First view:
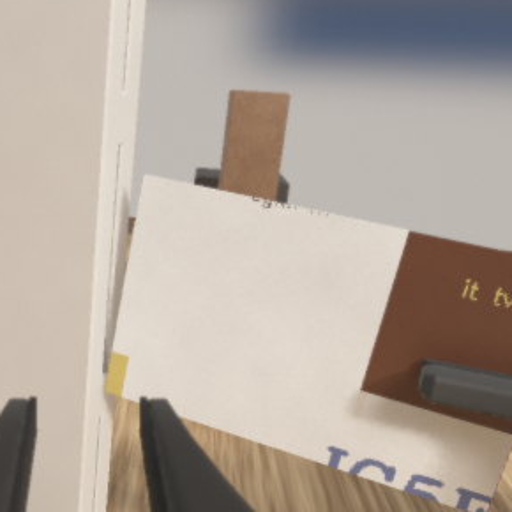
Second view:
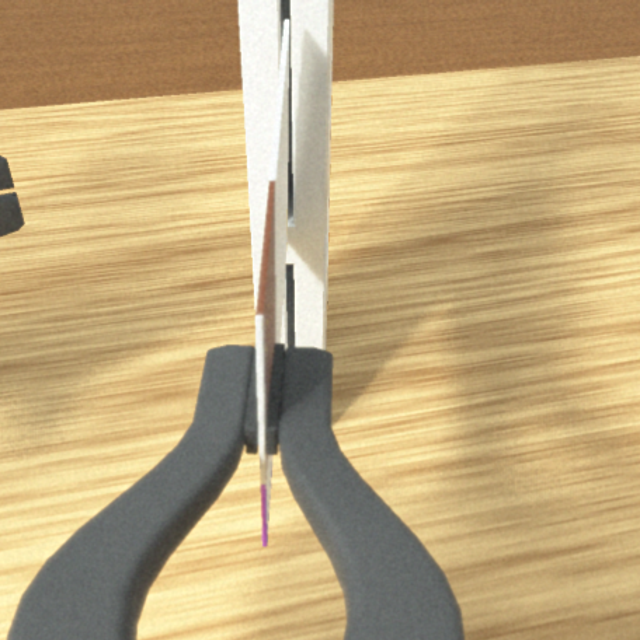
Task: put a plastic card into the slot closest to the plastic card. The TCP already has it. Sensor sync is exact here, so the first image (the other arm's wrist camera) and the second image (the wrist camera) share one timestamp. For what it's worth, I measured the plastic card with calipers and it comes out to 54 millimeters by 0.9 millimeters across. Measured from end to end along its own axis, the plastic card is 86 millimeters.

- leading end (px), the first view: x=123, y=288
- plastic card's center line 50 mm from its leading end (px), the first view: x=340, y=347
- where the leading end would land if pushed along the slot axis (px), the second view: x=287, y=135
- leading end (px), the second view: x=286, y=142

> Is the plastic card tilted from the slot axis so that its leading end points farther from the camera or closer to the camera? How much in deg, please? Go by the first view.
closer, 2.4°
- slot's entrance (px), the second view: x=287, y=114

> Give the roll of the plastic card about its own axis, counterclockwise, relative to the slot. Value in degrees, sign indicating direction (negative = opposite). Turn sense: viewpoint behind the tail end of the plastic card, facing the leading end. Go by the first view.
-1.7

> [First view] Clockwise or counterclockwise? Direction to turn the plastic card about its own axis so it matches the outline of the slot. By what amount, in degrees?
counterclockwise, 1.7°
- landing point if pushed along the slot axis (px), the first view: x=110, y=285
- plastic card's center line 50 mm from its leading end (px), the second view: x=274, y=291

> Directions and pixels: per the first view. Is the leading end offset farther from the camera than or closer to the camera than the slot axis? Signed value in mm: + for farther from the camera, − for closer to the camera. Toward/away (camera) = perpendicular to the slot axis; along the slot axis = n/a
1

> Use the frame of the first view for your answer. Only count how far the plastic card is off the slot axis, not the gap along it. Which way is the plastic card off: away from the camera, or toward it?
away
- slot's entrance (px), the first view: x=112, y=265
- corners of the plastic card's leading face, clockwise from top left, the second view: x=284, y=26, x=289, y=26, x=287, y=236, x=283, y=236
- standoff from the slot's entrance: 3 mm
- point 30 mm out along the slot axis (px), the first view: x=238, y=287

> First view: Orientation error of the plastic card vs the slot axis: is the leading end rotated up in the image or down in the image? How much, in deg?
up, 4.8°

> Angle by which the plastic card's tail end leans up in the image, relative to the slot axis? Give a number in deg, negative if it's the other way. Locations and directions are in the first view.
-4.8

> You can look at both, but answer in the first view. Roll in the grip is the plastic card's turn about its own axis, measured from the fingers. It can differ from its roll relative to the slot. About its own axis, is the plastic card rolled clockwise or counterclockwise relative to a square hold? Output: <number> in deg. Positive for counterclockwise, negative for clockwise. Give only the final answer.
-1.7
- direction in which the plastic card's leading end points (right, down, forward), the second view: [0.01, -0.73, 0.68]
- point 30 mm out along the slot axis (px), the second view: x=278, y=180

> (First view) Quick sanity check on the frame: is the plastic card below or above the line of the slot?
Below

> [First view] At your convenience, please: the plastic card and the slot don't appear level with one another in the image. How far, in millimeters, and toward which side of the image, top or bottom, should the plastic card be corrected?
Toward the top, 5 mm
